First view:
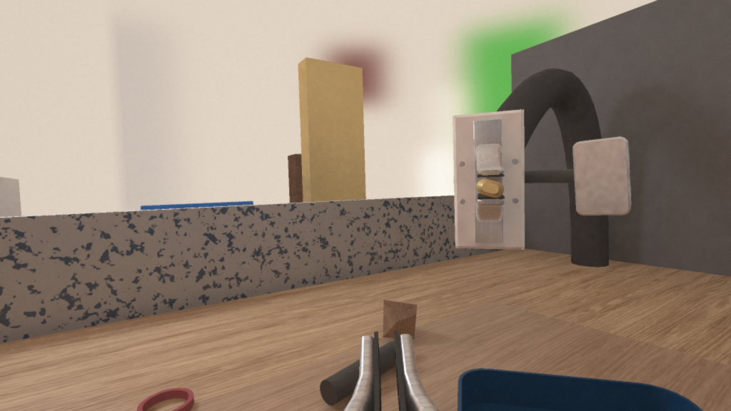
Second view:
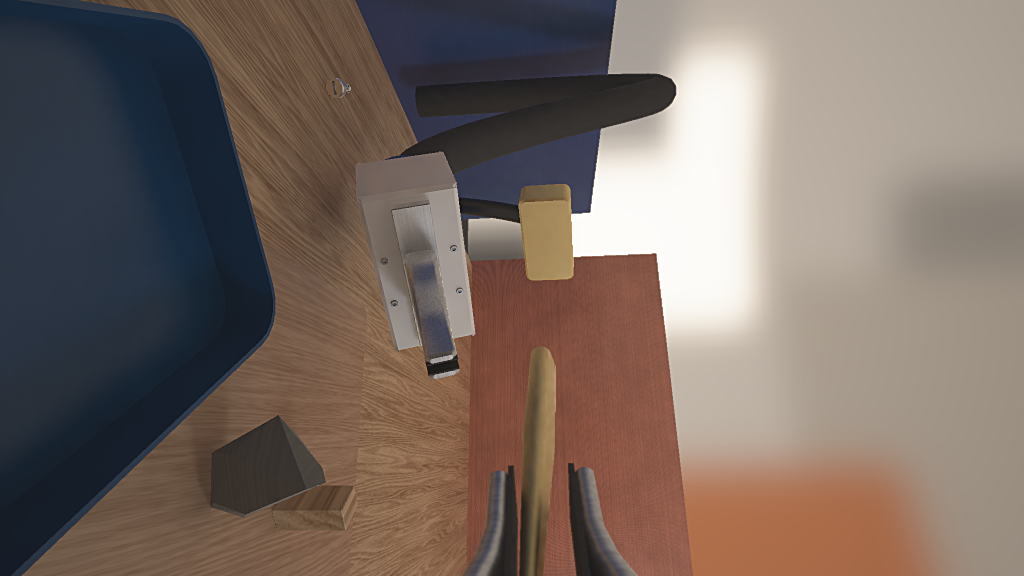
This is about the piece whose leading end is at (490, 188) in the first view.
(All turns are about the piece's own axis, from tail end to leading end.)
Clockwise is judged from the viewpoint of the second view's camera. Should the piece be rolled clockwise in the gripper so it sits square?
Yes
